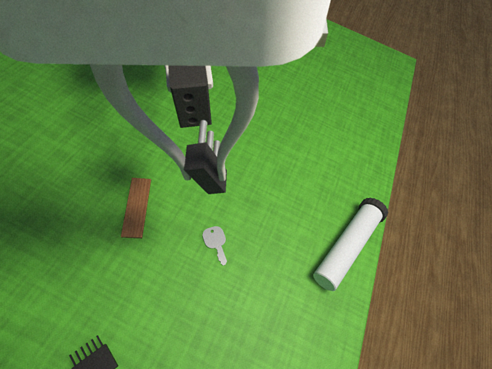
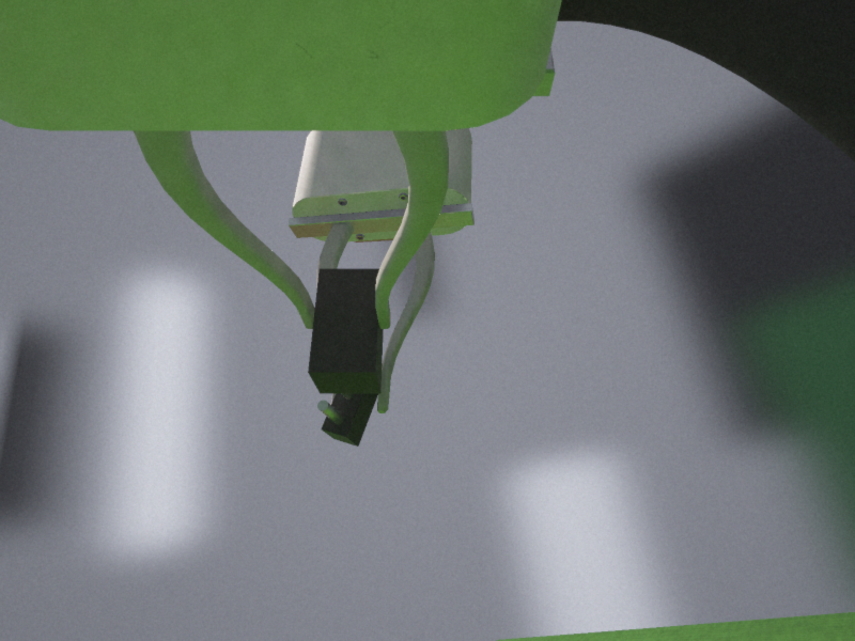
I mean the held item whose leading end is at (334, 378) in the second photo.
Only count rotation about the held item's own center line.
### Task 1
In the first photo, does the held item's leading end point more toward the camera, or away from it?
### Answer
Away
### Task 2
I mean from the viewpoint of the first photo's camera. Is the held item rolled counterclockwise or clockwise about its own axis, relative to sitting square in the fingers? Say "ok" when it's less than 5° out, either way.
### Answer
Counterclockwise
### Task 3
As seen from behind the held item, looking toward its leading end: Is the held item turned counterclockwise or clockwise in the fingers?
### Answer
Counterclockwise
